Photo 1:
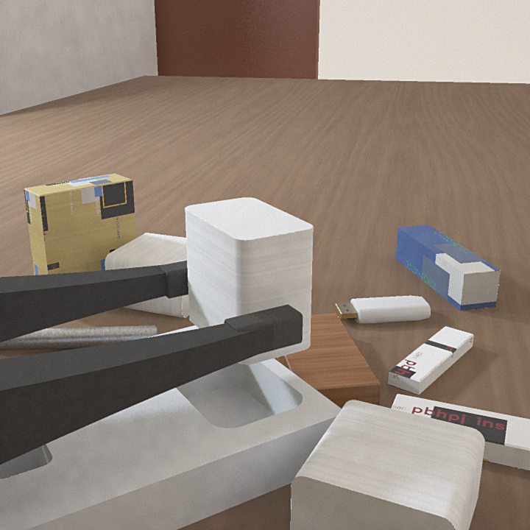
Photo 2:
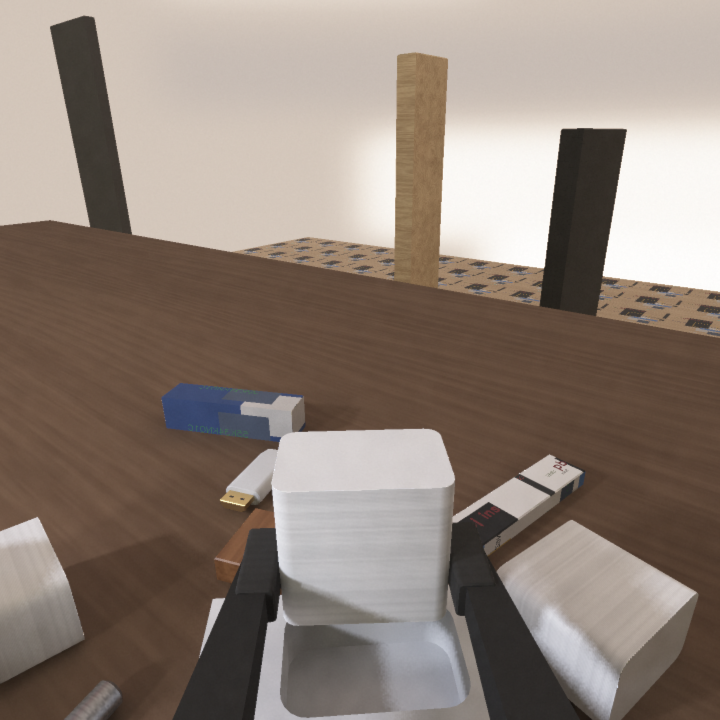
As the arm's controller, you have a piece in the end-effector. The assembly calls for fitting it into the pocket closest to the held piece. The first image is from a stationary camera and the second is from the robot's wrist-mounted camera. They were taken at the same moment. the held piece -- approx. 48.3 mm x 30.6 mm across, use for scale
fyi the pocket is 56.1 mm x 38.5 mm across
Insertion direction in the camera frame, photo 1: [0.00, 0.94, 0.35]
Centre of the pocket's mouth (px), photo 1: (229, 383)
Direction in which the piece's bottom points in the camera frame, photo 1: [0.00, 0.94, 0.35]
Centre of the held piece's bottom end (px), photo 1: (247, 331)
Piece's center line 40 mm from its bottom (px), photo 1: (246, 233)
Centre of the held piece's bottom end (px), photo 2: (363, 583)
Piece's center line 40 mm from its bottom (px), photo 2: (362, 476)

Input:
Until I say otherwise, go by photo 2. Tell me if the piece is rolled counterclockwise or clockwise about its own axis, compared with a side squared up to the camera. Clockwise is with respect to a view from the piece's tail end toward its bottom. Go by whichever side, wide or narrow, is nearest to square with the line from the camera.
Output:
Counterclockwise
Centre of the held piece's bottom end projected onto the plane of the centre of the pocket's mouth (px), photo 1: (247, 374)
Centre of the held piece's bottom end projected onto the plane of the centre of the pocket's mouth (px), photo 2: (364, 628)
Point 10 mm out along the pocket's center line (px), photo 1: (229, 360)
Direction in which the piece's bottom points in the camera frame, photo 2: [0.01, 0.92, 0.39]
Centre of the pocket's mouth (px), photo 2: (372, 652)
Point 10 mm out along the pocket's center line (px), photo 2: (372, 629)
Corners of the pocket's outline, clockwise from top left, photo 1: (154, 366), (236, 343), (311, 402), (220, 433)

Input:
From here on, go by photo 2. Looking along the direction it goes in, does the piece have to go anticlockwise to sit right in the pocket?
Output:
Yes

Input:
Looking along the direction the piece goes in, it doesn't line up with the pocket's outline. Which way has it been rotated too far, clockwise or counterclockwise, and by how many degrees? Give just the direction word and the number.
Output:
clockwise 2

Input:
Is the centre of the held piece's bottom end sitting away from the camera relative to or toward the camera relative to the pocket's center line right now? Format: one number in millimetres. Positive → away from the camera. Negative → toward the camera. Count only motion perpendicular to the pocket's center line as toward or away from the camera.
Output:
9.2

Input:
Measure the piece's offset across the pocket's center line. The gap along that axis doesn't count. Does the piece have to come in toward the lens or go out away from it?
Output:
in
